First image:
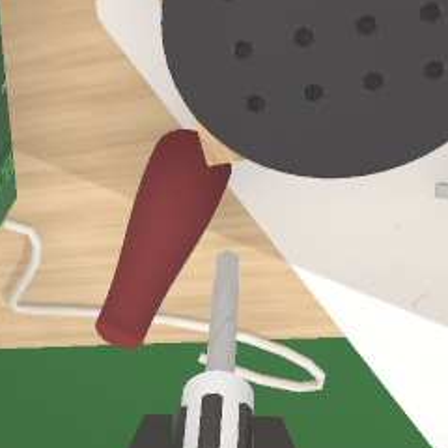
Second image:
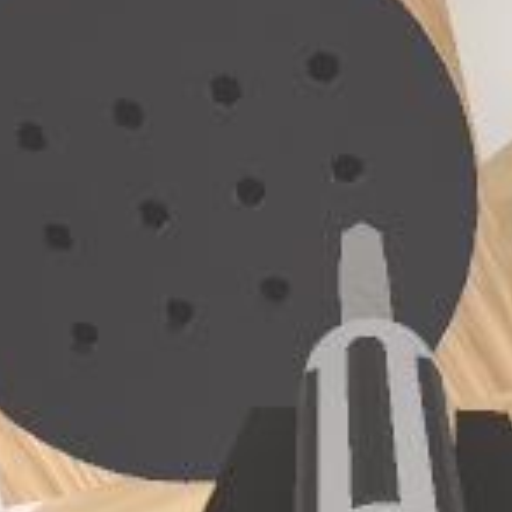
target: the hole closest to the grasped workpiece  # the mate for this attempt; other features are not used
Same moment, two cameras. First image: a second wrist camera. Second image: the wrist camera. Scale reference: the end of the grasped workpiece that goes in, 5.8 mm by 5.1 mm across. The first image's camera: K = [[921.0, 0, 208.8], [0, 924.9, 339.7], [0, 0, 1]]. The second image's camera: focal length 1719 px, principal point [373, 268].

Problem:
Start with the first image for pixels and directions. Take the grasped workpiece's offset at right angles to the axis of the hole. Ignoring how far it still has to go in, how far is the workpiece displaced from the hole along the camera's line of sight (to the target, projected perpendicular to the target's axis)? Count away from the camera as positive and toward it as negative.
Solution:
+3 mm
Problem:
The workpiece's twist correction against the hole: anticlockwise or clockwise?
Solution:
The twist correction is anticlockwise.
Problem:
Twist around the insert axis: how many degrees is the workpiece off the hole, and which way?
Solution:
14.1°, clockwise
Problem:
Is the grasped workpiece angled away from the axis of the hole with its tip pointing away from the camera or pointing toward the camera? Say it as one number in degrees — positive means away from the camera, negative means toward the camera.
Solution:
7.4
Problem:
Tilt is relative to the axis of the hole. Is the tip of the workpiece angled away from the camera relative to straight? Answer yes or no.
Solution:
yes
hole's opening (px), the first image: [242, 49]
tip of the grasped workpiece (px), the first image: [227, 259]
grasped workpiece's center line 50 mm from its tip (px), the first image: [217, 410]
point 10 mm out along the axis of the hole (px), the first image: [241, 68]
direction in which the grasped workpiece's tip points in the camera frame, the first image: [0.06, -0.64, 0.76]
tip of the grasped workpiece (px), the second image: [361, 242]
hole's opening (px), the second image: [347, 171]
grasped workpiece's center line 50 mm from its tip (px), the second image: [372, 395]
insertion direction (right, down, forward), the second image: [-0.01, -0.20, 0.98]
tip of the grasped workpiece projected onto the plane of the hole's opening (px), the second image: [358, 153]
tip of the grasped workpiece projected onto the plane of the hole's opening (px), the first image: [235, 59]
